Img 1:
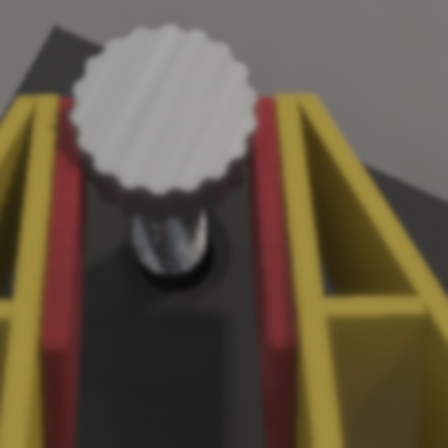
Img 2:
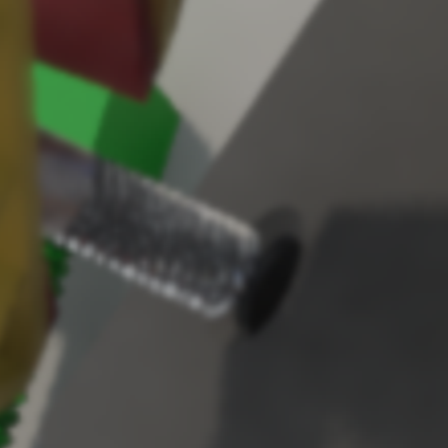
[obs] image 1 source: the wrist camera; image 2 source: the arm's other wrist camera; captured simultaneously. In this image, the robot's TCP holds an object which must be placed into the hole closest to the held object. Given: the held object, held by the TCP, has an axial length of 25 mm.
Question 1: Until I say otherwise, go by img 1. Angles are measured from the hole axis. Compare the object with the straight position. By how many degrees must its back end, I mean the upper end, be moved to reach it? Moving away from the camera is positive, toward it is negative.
-4°
